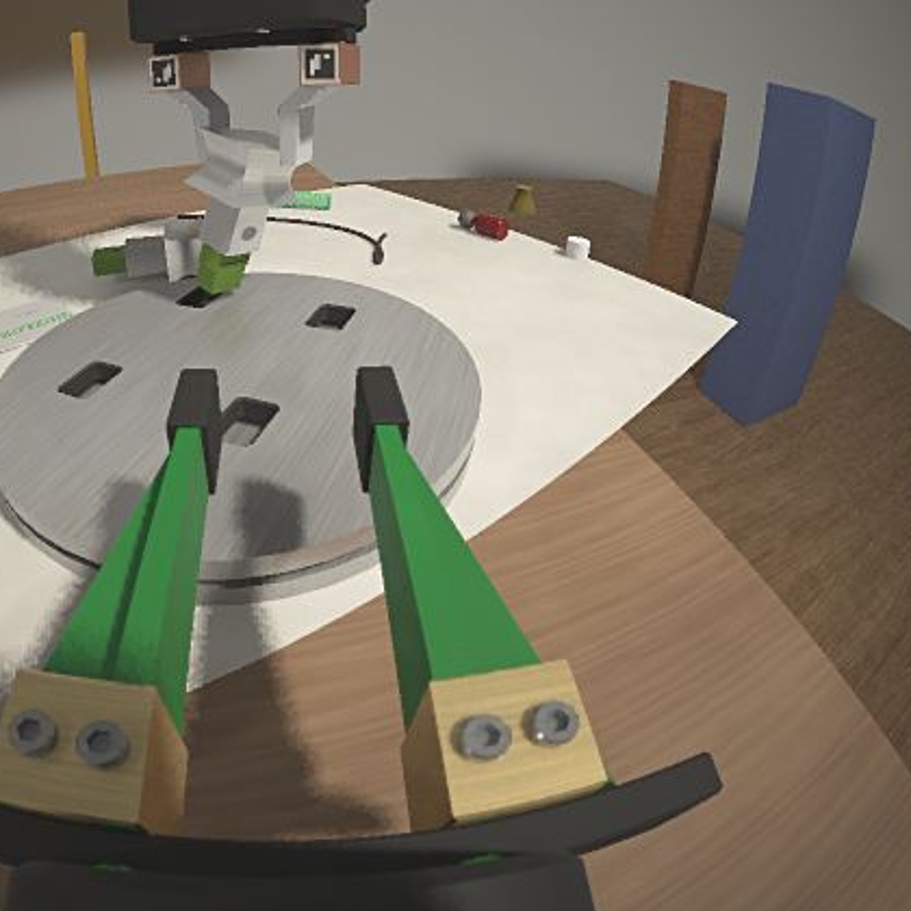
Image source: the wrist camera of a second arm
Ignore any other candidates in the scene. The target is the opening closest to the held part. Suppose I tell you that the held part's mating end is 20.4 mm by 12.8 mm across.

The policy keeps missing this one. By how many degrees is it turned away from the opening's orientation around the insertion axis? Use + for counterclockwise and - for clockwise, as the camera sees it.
-14°
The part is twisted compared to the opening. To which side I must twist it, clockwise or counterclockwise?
Counterclockwise
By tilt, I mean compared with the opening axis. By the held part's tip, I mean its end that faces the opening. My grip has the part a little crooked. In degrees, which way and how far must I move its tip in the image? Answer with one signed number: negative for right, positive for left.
-18°
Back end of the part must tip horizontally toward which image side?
Left
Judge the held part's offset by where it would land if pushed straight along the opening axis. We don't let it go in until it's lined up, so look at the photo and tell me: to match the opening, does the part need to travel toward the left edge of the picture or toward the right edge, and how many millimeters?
Toward the left edge, 9 mm
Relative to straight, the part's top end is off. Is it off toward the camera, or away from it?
toward
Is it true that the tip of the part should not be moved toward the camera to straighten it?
No
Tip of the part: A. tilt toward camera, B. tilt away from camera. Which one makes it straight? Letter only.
A
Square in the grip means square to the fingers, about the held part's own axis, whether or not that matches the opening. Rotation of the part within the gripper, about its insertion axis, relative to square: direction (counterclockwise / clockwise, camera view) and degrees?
clockwise, 14°
